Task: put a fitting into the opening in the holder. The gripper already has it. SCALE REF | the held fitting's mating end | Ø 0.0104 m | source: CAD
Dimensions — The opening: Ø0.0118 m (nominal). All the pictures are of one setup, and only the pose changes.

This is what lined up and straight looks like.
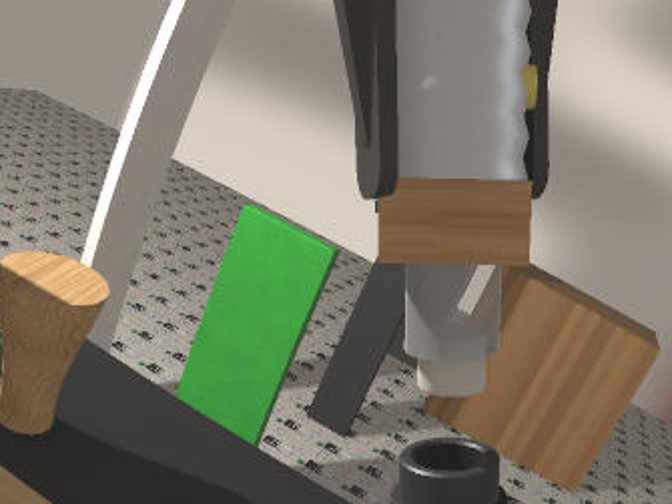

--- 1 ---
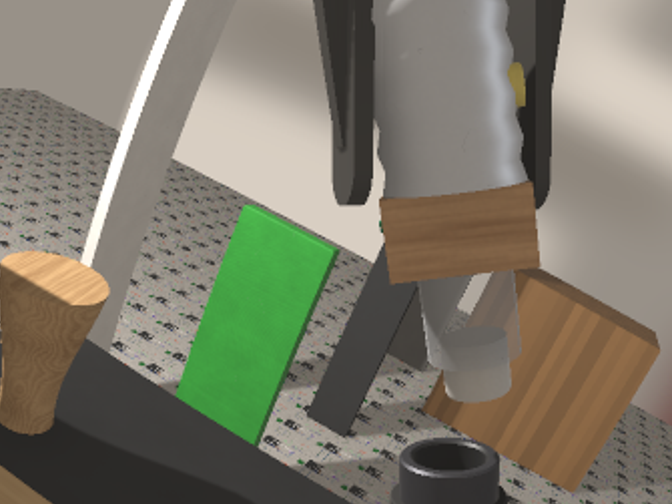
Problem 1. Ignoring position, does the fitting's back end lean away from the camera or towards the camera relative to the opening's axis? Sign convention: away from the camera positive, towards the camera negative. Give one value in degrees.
-4

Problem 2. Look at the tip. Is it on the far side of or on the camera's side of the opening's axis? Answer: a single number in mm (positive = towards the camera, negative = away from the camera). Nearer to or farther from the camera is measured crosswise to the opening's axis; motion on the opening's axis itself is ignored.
-1

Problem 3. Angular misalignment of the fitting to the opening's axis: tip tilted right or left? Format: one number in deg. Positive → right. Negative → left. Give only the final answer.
8

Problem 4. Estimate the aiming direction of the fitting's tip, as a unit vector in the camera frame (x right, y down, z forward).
[0.12, 0.94, 0.33]

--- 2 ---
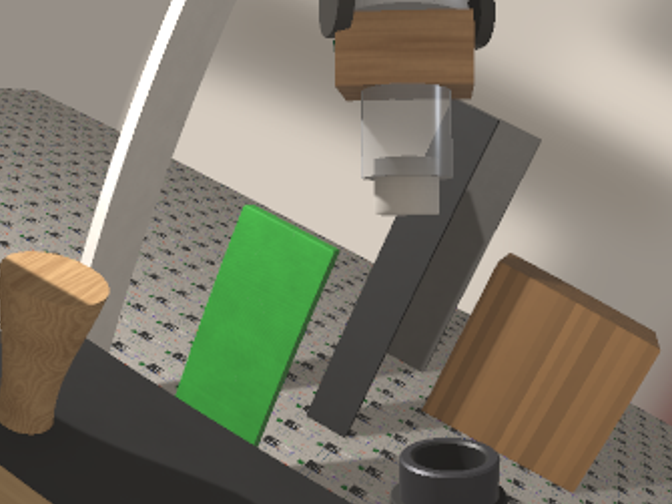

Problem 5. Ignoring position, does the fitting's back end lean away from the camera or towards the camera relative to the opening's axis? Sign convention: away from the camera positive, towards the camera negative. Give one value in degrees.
5

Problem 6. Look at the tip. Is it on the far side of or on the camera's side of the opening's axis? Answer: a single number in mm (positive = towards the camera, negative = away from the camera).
-9

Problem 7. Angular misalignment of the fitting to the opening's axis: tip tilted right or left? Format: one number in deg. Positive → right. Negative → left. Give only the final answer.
1

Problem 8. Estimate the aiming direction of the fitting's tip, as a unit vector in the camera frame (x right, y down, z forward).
[0.00, 0.98, 0.19]

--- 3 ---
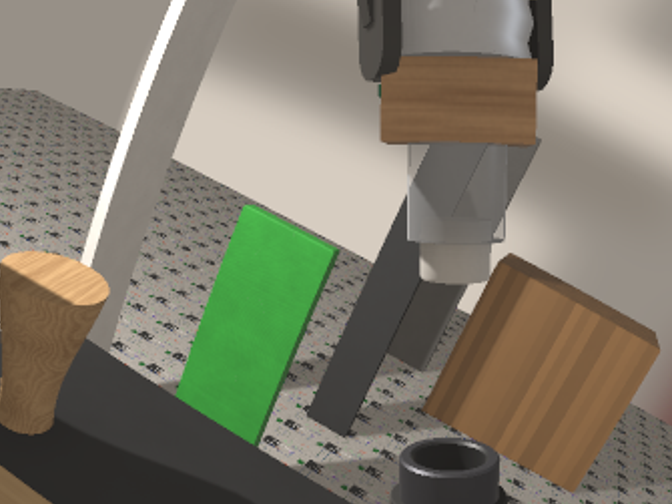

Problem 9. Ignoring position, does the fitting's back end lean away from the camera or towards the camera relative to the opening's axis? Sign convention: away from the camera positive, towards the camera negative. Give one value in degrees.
0

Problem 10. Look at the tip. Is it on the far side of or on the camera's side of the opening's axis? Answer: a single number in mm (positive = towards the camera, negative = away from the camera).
1

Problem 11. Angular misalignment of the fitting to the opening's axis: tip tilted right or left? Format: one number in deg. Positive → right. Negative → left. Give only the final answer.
0

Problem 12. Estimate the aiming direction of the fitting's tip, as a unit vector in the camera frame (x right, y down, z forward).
[-0.02, 0.96, 0.27]

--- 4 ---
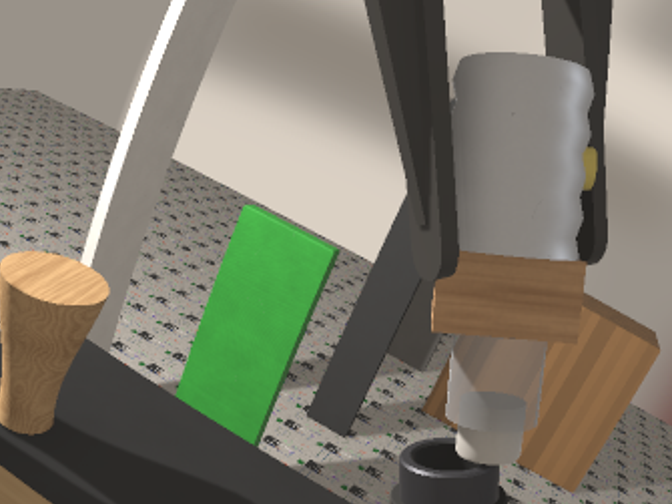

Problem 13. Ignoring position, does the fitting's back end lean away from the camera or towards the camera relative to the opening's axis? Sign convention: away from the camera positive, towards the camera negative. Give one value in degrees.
3

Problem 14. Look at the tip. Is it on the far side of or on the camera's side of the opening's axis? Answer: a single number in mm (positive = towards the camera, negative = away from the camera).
1

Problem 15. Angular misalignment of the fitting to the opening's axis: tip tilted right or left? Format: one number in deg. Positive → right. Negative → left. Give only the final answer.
-4

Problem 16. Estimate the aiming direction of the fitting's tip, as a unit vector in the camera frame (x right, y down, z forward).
[-0.09, 0.97, 0.22]

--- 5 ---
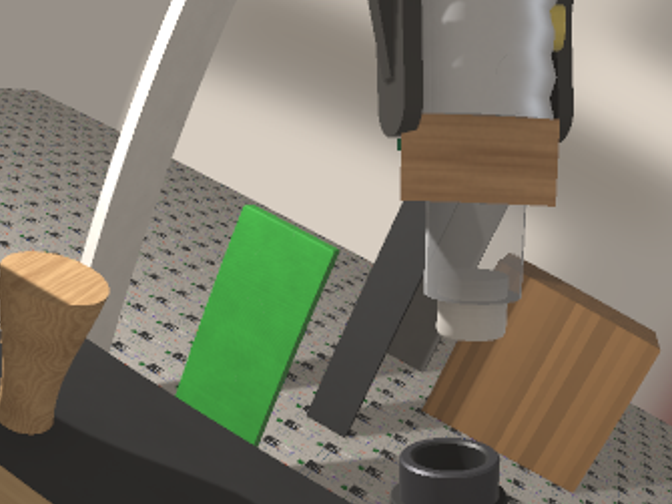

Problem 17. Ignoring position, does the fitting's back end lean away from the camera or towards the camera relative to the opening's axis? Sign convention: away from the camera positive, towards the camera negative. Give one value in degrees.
-2

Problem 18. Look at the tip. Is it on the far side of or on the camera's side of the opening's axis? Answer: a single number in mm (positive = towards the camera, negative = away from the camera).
1

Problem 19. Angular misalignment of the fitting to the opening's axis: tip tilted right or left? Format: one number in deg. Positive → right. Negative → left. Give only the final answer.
-1

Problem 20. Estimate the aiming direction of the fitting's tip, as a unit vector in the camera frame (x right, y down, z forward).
[-0.03, 0.95, 0.30]

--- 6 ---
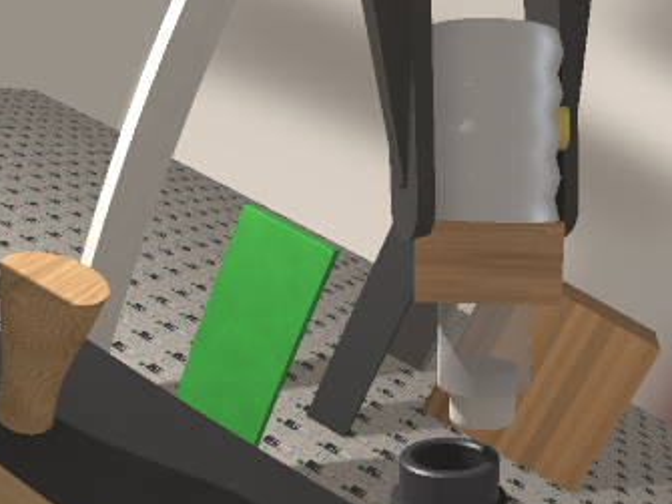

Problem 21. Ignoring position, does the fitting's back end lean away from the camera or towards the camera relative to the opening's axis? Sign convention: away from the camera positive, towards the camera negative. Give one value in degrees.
0

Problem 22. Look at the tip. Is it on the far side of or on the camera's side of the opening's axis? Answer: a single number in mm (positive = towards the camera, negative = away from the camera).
-2

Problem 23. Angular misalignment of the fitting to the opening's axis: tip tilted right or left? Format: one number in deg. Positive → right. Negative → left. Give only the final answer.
0

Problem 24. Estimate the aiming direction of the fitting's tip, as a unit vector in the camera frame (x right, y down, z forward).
[-0.02, 0.96, 0.27]

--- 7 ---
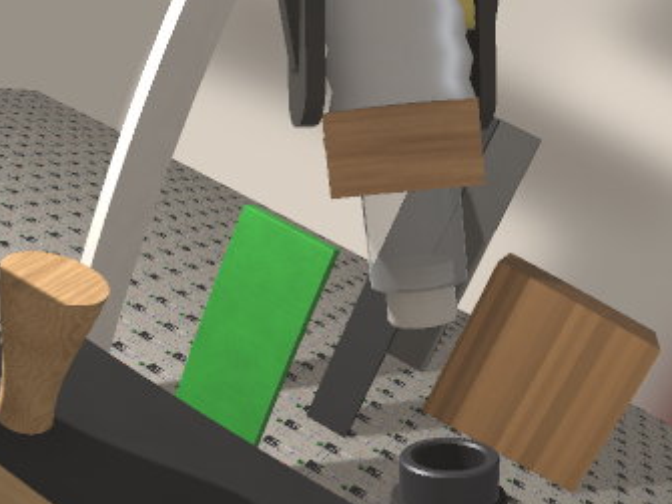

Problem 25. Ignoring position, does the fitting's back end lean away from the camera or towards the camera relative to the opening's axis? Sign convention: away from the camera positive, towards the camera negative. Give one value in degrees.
-3

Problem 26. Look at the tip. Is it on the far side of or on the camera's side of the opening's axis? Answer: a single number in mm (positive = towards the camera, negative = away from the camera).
0

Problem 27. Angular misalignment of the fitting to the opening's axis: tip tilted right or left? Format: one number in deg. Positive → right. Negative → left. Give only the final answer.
6

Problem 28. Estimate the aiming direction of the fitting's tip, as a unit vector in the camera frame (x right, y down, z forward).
[0.09, 0.94, 0.32]
